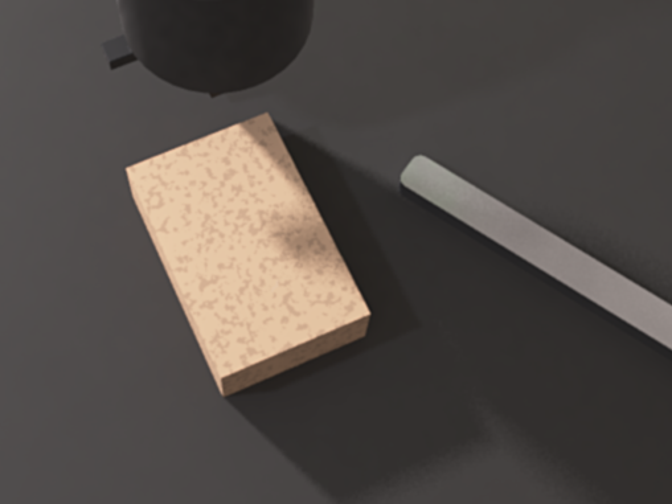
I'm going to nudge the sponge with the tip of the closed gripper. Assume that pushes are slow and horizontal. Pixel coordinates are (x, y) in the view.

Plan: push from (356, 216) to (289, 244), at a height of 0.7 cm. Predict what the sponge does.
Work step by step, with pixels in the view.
In the view, it goes mostly left.
The center of mass is at (245, 252). Projected to the push's height, it's at (246, 258).
The push's line passes through the center of mass.
Pushing left, through the center of mass, slides it with almost no turn.
Answer: It slides along with almost no turn.
